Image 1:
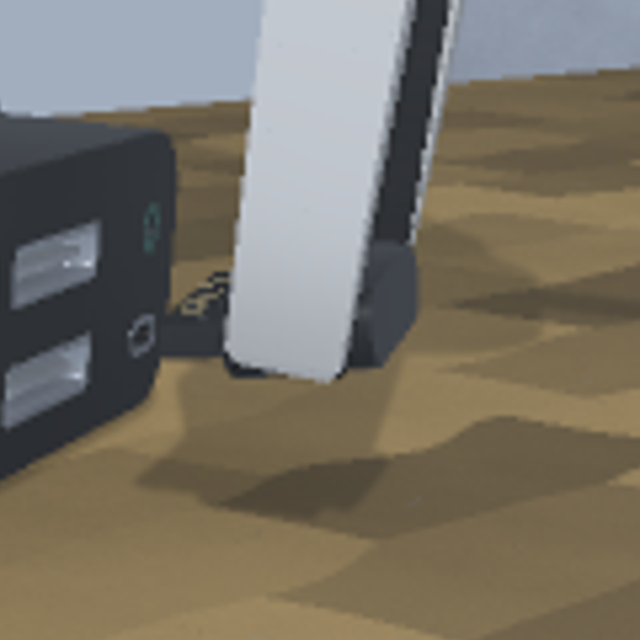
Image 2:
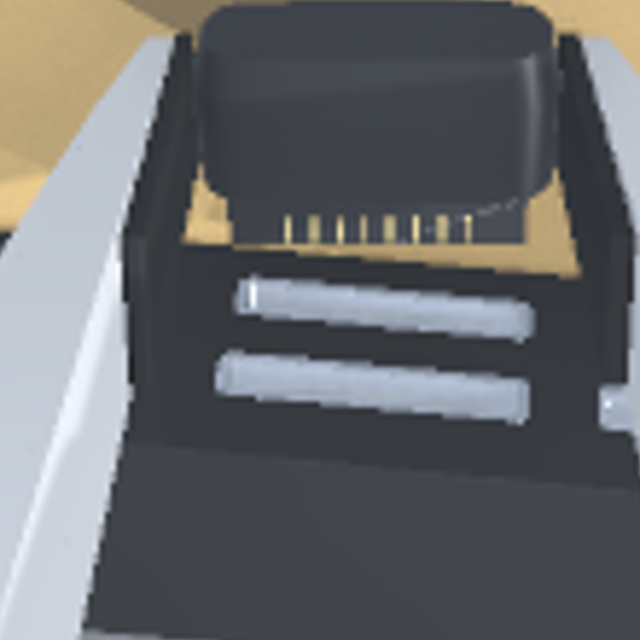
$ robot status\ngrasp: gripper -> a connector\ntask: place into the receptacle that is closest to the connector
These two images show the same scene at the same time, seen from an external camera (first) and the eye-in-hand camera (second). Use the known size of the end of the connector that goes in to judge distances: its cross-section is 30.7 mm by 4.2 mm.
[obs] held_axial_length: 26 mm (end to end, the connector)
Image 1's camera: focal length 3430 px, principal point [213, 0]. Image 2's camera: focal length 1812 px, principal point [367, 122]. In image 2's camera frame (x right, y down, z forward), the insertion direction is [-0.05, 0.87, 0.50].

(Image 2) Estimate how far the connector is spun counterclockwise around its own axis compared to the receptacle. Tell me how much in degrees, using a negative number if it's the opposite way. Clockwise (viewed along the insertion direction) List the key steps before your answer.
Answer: Across its leading end, its midline runs from [231, 231] to [524, 230]
Matched to the receptacle, that would run from [232, 223] to [524, 239]
So it's rolled about 5° counterclockwise
=> 5
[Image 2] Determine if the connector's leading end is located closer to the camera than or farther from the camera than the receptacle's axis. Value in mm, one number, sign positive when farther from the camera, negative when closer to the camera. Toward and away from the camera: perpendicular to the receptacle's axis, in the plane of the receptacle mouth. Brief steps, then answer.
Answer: Image 2: leading end at [377, 231], receptacle at [372, 386]
Image 1: leading end at [186, 315], receptacle at [57, 263]
Let g be the gap along the axis, d the offset away from image 2's camera, and s the offset to the right in image 2
s ≈ -0.5 mm
In image 2 it looks 16.1 mm out along the axis: 0.79 g + 0.62 d = 16.1
In image 1 it looks 4.5 mm across the axis (down is positive): 0.98 d + 0.2 s = 4.5
Solving: g = 16.7 mm, d = 4.7 mm
=> 4.7
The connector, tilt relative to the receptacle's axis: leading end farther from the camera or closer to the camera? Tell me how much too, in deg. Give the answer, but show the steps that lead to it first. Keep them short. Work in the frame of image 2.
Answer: If it were straight, the connector would be seen about 57° from end-on
It's seen about 48° from end-on
Its back end leans 57 - 48 = 9° closer to the camera, so its leading end points farther from the camera
=> farther, 9 degrees
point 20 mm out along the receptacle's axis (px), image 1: [213, 281]
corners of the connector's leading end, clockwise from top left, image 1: [155, 326], [211, 272], [215, 305], [158, 361]
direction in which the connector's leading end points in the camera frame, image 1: [-0.97, 0.07, 0.23]
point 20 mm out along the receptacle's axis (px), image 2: [382, 229]
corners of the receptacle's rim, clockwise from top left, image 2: [231, 359], [519, 385], [518, 414], [224, 387]
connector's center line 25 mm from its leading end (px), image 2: [377, 38]
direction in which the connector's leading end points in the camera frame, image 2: [0.01, 0.78, 0.63]
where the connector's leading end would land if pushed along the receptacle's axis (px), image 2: [369, 359]
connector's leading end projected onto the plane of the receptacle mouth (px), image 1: [56, 299]
